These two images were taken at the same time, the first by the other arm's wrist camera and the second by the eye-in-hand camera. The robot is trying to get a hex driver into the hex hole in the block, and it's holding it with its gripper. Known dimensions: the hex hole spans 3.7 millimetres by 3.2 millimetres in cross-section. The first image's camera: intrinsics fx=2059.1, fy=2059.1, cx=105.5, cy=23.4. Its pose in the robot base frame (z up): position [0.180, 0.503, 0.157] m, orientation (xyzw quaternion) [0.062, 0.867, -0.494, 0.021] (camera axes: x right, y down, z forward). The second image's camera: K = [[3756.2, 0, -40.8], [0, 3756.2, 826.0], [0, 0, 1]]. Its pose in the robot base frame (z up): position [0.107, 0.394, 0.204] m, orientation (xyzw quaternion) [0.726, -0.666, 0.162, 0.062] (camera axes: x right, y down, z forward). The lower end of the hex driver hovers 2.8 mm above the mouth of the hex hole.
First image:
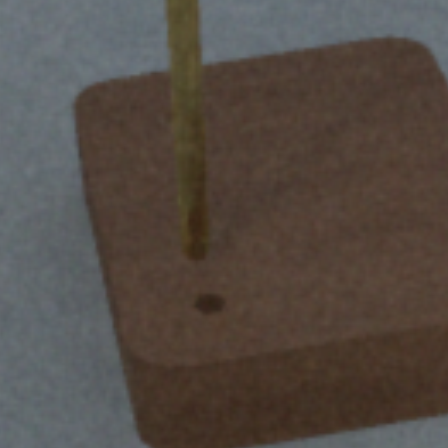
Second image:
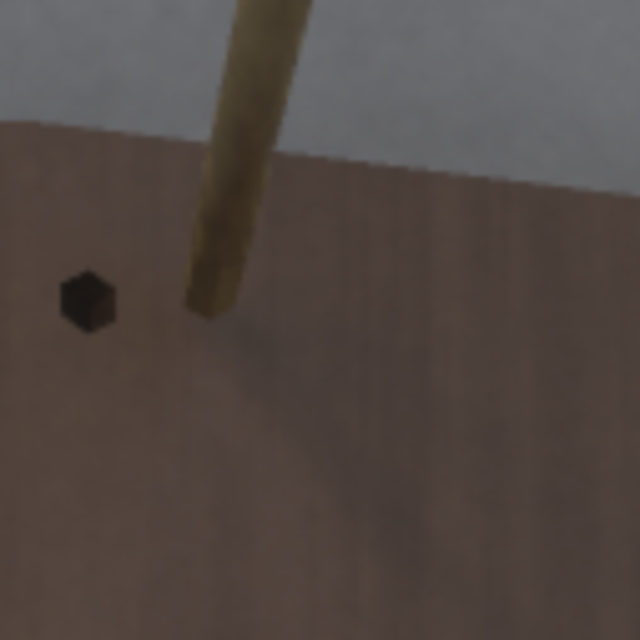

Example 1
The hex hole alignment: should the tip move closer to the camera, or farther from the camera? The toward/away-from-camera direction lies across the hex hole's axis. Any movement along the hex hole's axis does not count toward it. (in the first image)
closer

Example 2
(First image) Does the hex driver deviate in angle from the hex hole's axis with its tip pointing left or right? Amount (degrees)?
left, 1°

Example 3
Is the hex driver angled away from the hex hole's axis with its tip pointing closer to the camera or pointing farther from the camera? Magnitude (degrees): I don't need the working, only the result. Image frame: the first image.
farther, 19°

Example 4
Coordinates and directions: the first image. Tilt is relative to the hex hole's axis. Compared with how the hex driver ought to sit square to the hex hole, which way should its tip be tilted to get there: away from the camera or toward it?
Toward it
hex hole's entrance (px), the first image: [210, 303]
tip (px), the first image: [195, 251]
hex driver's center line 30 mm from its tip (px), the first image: [186, 80]
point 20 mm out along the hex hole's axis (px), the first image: [196, 152]
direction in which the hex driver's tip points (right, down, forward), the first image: [0.06, 0.65, 0.76]
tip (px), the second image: [208, 293]
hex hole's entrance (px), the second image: [88, 301]
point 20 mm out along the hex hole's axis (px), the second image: [229, 199]
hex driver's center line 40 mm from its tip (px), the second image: [268, 29]
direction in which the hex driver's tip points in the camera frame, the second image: [0.00, 0.15, 0.99]
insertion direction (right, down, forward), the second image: [-0.32, 0.12, 0.94]
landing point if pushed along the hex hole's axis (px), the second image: [189, 306]
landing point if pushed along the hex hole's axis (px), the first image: [197, 271]

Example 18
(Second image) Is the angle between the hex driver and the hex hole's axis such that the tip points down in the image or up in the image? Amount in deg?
down, 1°
